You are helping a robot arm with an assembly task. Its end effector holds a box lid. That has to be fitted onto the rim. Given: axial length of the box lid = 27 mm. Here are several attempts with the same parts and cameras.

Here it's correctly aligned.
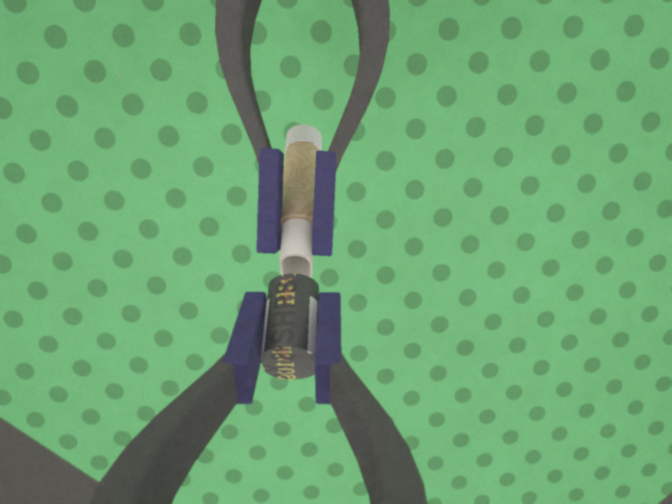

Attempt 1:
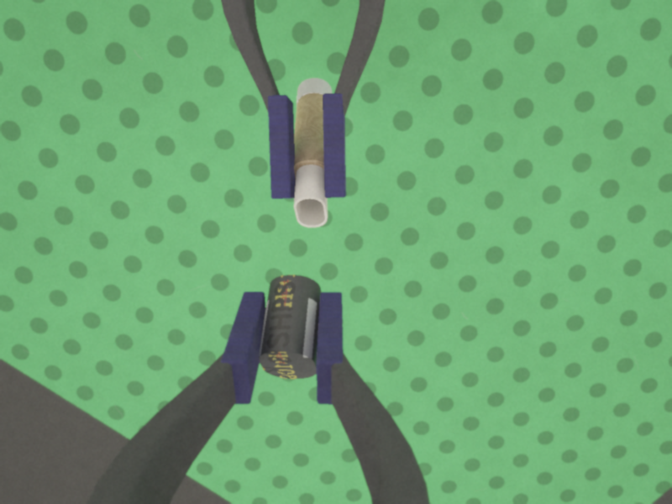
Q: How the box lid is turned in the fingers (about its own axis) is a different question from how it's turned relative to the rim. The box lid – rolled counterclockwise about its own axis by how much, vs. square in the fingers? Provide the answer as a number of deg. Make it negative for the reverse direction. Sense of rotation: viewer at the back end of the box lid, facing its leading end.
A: 5
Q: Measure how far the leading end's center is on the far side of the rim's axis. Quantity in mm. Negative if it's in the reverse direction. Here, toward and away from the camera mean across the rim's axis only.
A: 8.0
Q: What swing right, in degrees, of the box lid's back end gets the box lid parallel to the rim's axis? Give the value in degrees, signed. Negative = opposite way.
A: 3
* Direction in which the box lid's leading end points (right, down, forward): [0.05, -0.82, 0.56]

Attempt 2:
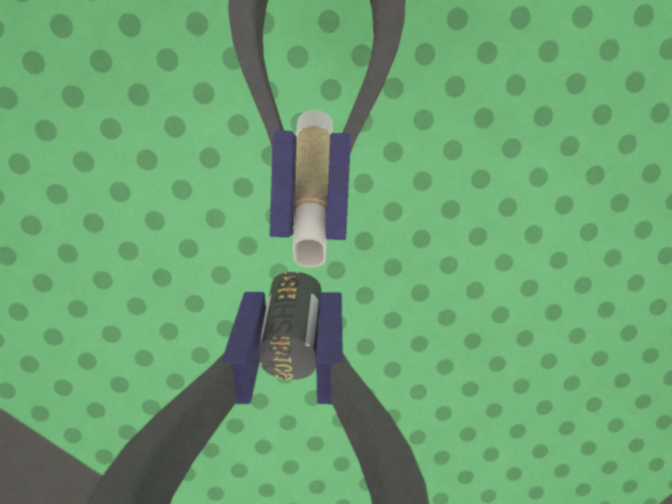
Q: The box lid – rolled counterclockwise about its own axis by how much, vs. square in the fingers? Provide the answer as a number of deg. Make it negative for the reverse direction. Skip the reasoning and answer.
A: 0
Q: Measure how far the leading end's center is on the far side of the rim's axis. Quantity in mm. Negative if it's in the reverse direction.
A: 6.5
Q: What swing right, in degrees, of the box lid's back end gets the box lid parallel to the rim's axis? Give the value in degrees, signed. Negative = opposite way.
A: 4
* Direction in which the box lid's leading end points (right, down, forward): [0.05, -0.69, 0.72]

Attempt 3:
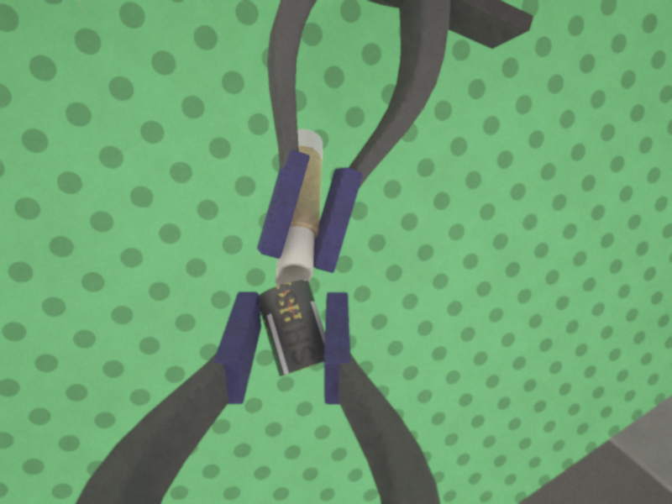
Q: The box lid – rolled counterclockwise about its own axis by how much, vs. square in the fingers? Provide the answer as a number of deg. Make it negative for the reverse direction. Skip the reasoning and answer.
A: -14
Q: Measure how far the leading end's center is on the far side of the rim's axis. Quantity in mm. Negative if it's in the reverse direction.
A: -0.7
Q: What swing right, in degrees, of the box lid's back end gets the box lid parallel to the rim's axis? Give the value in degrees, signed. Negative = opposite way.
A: -21
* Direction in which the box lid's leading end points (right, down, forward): [-0.31, -0.93, 0.21]

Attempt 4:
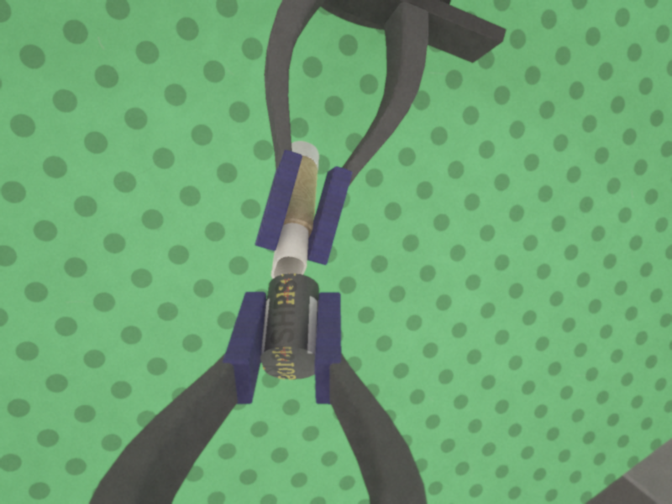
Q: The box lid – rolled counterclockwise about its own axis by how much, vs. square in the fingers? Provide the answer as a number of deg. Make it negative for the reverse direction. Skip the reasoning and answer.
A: 0
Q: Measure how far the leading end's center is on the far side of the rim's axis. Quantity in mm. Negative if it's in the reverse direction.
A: -3.6
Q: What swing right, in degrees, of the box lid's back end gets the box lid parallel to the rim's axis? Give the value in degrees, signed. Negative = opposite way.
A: -1
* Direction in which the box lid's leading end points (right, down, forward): [0.00, -0.78, 0.62]

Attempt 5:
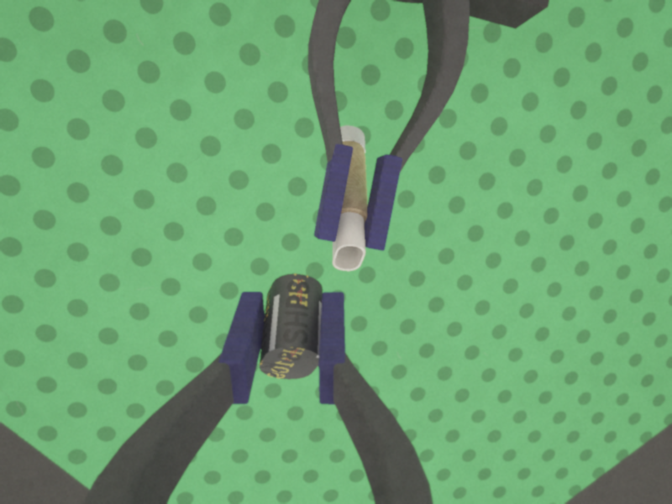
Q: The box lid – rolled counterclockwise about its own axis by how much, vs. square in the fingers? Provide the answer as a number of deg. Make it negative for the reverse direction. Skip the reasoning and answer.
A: -21
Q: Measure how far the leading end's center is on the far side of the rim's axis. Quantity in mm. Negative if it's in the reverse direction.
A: -8.9
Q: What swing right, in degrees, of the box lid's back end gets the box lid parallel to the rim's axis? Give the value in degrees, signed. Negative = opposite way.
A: 0
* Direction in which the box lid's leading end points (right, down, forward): [0.00, -0.78, 0.62]

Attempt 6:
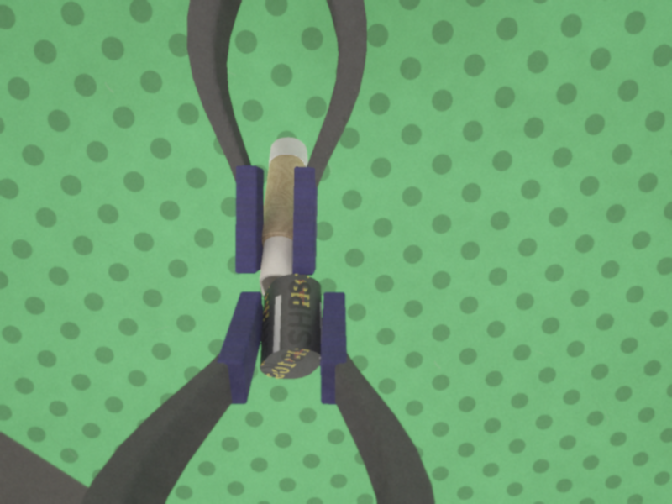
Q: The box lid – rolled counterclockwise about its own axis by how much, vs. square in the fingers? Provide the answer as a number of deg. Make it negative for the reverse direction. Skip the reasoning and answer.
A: -27
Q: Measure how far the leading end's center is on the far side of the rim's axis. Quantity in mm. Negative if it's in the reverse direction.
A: -0.8
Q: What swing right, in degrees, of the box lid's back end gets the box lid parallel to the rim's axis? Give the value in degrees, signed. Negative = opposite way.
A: -3
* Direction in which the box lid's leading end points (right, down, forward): [-0.04, -0.80, 0.60]
